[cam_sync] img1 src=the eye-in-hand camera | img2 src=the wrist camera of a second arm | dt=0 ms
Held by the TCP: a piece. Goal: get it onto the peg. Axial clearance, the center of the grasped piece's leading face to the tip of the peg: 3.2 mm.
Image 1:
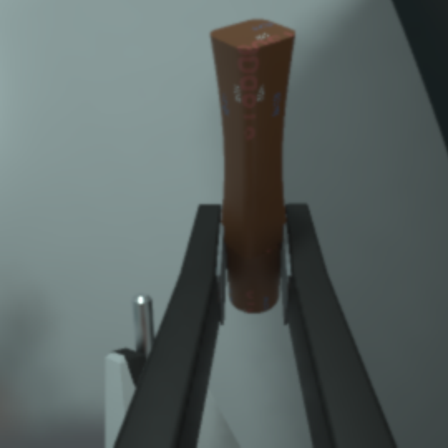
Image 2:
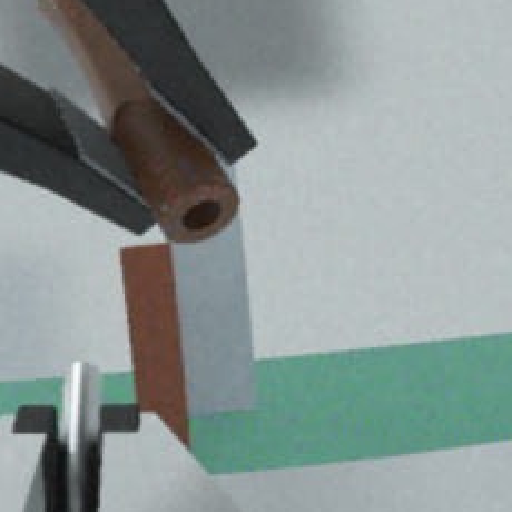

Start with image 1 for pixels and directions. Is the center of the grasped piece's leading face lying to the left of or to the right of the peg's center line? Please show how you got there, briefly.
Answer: Leading end at (254,295), peg at (141,295)
Gap along the axis ≈ 3.2 mm
Pushed straight on, it lands at (254,306)
Its miss has a component of 112.5 px to the right
Scale that way ≈ 3.81 px/mm
Offset = 112.5 / 3.81 = 29.5 mm
Answer: Right

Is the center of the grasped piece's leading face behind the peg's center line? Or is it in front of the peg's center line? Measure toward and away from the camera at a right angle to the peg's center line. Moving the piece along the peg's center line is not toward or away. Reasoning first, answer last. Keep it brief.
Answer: Image 1: leading end at (254,295), peg at (141,295)
Image 2: leading end at (201,215), peg at (83,373)
Let g be the gap along the axis, d the offset away from image 1's camera, and s the offset to the right in image 1
s ≈ 29.6 mm
In image 1 it looks -2.1 mm out along the axis: 0.94 g + 0.34 d - 0.04 s = -2.1
In image 2 it looks 24.1 mm out along the axis: 0.58 g - 0.65 d + 0.5 s = 24.1
Solving: g = 3.2 mm, d = -11.5 mm
Answer: In front

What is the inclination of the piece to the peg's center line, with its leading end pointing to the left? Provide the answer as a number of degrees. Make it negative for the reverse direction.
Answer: -3

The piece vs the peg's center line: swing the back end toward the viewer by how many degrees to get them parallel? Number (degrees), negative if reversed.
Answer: -30
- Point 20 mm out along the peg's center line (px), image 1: (136,226)
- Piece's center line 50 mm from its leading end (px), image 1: (253,129)
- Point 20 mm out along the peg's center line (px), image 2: (86,310)
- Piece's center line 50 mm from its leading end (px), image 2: (97,36)
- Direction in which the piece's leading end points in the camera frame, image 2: [0.30, 0.77, -0.56]
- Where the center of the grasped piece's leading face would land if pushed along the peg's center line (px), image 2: (204,224)
